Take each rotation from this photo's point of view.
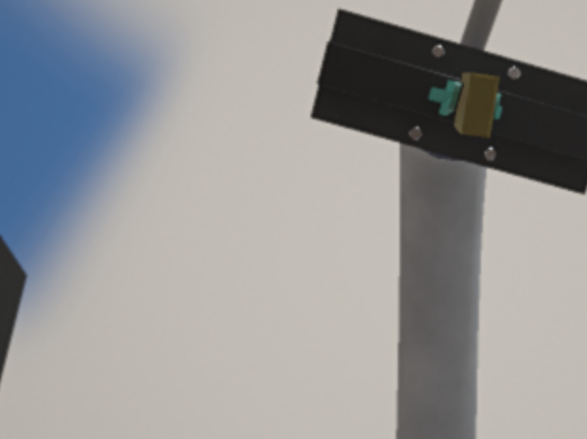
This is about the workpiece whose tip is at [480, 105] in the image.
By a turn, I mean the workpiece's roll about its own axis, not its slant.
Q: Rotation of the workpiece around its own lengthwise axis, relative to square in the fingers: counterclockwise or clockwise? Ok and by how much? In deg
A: counterclockwise, 7 degrees
